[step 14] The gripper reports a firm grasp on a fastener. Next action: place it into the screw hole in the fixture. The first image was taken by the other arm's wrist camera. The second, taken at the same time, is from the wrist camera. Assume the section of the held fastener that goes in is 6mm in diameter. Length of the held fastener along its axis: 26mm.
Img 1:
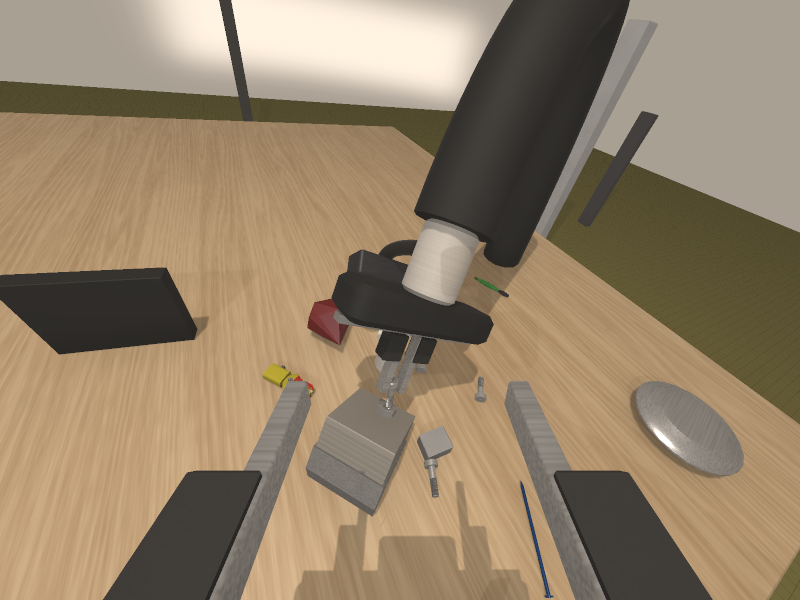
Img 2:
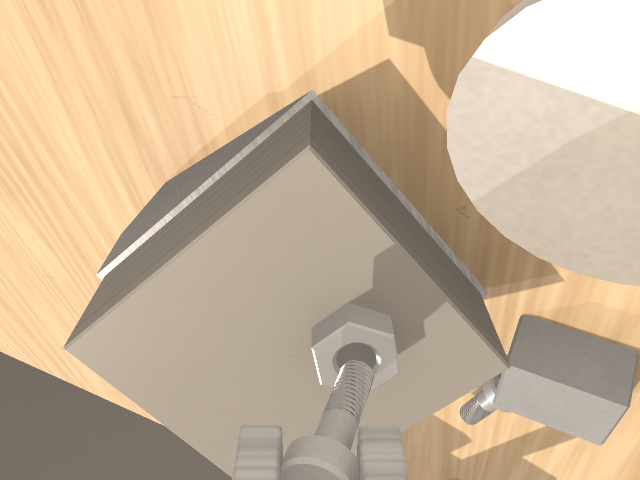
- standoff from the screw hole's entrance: 0.9 mm

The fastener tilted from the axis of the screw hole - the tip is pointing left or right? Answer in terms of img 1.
right

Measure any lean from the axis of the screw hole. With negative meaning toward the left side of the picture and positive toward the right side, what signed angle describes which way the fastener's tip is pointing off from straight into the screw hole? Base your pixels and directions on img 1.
+12.5°

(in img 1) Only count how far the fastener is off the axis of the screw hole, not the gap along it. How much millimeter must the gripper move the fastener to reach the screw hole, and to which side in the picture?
1.3 mm to the left
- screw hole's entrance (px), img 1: (387, 406)
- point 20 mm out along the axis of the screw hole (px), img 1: (395, 385)
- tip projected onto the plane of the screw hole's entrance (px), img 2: (357, 369)
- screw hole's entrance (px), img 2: (356, 361)
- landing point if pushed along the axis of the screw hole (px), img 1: (388, 407)
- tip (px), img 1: (389, 406)

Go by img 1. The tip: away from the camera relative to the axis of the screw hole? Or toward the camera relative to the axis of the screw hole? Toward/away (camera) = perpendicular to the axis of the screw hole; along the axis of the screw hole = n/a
toward

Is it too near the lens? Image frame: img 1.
Yes
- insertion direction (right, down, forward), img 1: [-0.35, 0.92, 0.15]

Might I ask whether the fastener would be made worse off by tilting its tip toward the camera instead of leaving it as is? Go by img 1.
No

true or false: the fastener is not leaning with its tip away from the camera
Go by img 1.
false
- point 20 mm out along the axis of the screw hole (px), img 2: (363, 451)
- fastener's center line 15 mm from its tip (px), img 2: (334, 435)
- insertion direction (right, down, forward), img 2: [0.00, -0.47, 0.88]
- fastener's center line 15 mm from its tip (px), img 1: (390, 391)
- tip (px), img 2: (357, 373)
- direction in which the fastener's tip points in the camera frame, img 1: [-0.11, 0.95, 0.30]

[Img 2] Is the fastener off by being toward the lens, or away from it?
Away from the lens, 1.8 mm.

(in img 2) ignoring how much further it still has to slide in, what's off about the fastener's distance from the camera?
it's too far
